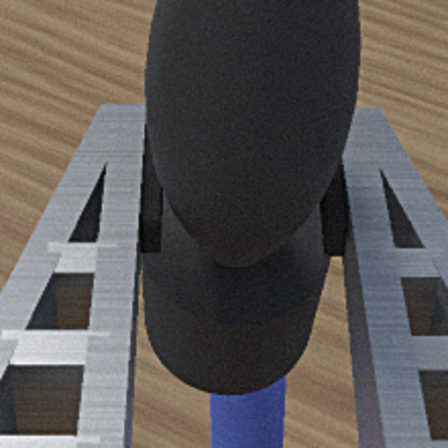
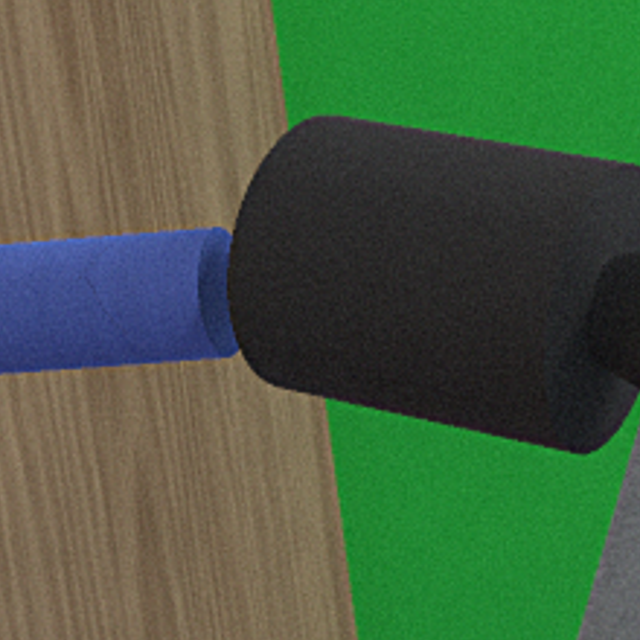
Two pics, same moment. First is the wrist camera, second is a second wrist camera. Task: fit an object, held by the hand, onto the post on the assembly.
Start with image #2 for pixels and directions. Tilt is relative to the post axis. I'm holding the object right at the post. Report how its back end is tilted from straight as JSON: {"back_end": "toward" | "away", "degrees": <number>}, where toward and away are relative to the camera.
{"back_end": "toward", "degrees": 14}
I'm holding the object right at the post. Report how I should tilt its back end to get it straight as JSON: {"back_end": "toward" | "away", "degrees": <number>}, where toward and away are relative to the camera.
{"back_end": "away", "degrees": 14}
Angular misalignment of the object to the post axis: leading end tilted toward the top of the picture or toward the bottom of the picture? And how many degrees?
14° up
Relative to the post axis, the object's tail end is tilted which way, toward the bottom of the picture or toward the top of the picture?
down
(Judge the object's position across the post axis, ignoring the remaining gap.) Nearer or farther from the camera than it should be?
nearer
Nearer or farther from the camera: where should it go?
farther
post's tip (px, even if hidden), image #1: [248, 356]
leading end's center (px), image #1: [228, 313]
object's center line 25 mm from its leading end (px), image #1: [237, 222]
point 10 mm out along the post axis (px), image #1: [248, 300]
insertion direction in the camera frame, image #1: [0.01, 0.74, 0.67]
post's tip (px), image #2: [223, 292]
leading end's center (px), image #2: [309, 251]
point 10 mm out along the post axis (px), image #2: [364, 281]
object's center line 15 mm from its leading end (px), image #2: [504, 288]
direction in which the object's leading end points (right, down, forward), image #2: [-0.93, -0.17, 0.32]
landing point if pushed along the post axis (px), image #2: [217, 258]
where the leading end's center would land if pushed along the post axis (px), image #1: [228, 349]
